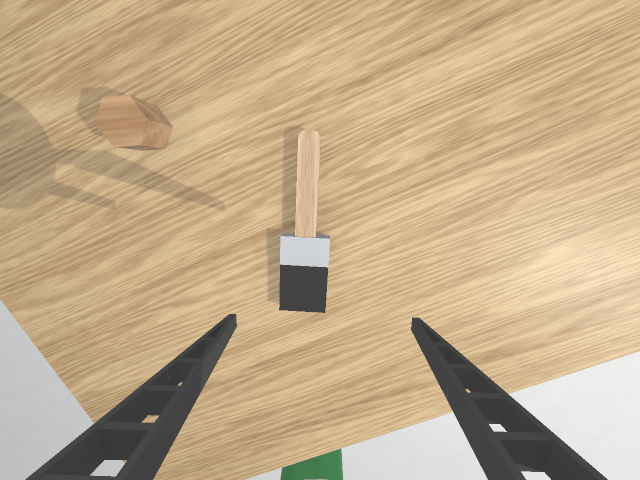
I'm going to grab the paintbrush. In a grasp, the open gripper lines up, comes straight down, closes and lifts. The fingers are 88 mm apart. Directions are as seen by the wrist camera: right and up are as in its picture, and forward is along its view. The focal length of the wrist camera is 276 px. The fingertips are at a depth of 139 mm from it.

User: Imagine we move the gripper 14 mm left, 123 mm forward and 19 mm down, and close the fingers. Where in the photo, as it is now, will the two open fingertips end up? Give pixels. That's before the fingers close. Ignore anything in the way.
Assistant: (260, 302) and (353, 303)

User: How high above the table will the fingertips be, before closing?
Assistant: 6 mm

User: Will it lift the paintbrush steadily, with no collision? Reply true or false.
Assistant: true
